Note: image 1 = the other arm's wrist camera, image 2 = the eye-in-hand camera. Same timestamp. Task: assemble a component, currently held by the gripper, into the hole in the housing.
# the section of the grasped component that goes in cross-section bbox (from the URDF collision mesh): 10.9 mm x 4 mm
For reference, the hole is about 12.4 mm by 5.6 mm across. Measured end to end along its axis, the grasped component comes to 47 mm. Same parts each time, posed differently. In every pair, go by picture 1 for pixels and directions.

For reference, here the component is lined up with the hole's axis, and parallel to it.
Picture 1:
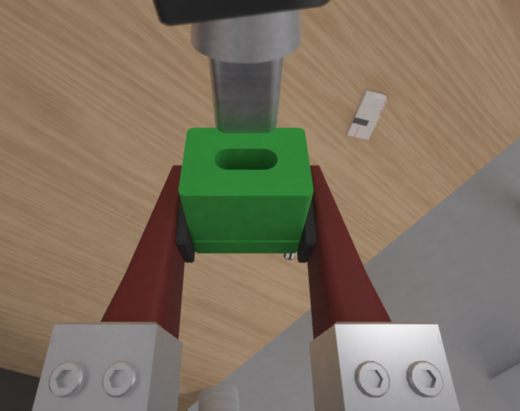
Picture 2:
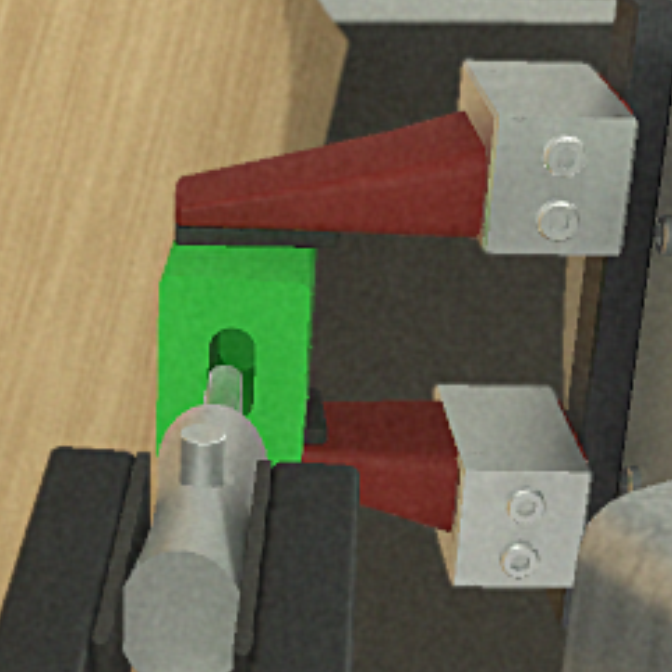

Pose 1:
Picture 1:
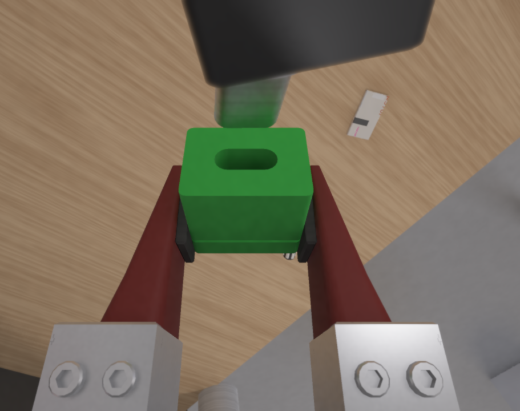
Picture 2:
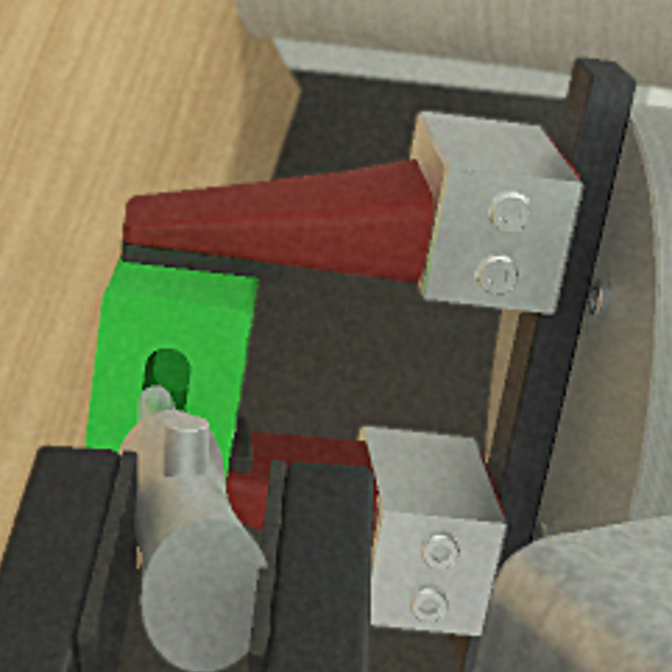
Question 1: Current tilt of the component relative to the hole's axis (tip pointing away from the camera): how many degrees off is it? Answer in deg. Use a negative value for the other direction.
12
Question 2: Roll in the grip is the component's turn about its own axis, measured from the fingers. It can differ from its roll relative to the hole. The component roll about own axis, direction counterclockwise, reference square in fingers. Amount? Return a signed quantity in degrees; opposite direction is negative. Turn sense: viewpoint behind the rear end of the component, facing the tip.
1
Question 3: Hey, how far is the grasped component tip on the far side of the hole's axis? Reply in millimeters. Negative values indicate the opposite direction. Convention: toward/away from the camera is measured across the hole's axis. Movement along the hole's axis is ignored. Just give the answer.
0.0
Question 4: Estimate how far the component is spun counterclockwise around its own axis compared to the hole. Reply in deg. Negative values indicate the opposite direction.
6
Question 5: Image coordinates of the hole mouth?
[246, 159]
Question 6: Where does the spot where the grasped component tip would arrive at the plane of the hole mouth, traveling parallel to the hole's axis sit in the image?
[245, 158]
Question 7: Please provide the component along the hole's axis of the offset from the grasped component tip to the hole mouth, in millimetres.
10.1
